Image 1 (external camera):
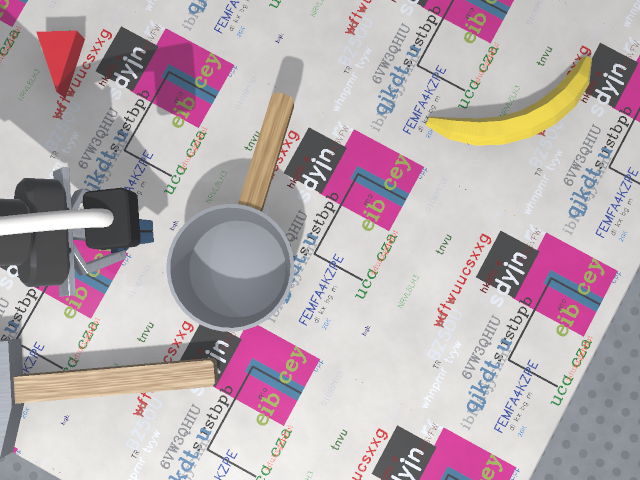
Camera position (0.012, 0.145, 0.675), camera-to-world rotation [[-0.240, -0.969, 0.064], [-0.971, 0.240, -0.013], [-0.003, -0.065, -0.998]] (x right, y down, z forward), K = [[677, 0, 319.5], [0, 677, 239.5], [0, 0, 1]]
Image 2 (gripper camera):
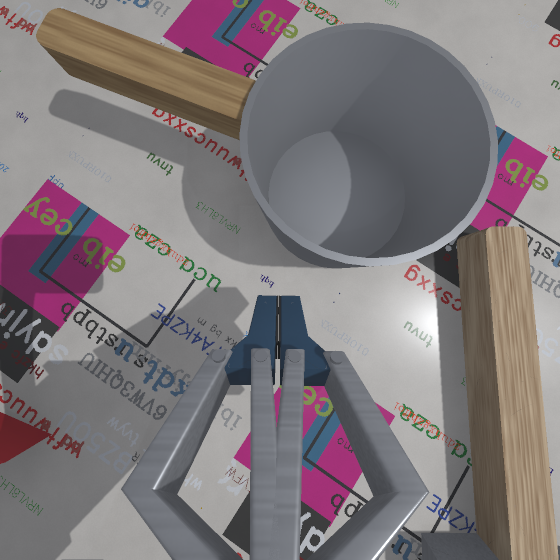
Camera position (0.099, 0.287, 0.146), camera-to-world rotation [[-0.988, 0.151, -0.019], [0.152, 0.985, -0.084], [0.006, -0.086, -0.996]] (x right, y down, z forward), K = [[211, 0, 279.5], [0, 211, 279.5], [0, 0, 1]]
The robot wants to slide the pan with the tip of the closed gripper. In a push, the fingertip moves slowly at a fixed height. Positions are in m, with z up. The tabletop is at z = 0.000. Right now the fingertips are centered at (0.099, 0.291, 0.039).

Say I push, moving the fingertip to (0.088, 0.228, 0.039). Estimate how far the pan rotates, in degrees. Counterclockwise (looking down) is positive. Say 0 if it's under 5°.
-17

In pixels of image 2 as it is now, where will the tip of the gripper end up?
(282, 184)

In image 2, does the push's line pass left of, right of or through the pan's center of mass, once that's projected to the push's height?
Left of it

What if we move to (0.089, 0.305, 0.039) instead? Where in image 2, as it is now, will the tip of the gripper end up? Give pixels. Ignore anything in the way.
(303, 329)

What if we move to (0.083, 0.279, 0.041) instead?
(306, 278)
